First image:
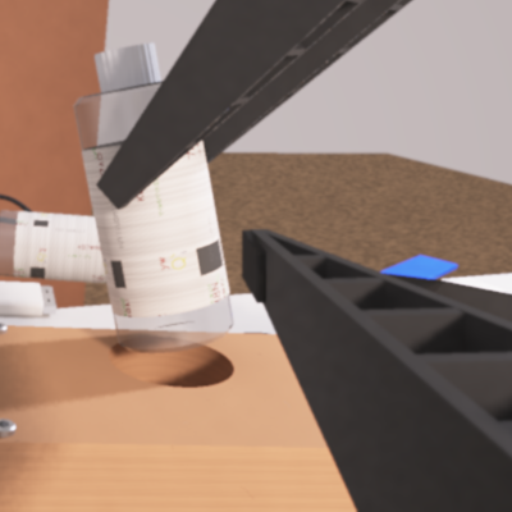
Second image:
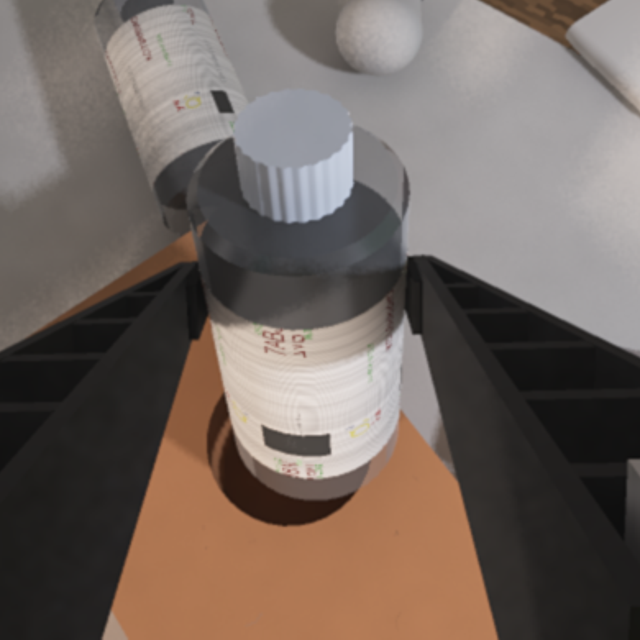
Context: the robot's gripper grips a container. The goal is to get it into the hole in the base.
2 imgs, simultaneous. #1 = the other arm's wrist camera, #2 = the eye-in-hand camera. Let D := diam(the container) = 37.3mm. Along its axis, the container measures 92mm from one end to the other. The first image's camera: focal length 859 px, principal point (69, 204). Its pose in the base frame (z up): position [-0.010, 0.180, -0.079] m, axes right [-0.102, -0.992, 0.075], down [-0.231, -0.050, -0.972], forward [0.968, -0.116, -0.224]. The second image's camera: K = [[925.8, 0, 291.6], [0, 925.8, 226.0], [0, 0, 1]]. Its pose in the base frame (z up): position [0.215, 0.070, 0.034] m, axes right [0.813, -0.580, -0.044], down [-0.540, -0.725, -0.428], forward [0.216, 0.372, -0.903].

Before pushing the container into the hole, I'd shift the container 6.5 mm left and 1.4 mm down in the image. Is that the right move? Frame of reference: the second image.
No. Tilt the container's top 16.8° down in the image, pivoting on its leading end. Then make that move, and guide it straight in.
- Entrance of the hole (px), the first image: (170, 360)
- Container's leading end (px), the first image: (176, 336)
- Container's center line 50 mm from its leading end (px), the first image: (148, 182)
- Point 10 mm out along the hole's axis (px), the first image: (174, 330)
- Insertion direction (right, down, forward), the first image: [-0.08, 0.97, 0.22]
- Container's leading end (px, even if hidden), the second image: (316, 427)
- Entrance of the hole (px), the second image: (289, 439)
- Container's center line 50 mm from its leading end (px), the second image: (305, 293)
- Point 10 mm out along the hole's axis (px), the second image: (287, 429)
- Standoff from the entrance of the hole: 5.5 mm
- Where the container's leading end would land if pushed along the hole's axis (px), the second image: (317, 433)
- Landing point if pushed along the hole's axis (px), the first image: (174, 352)
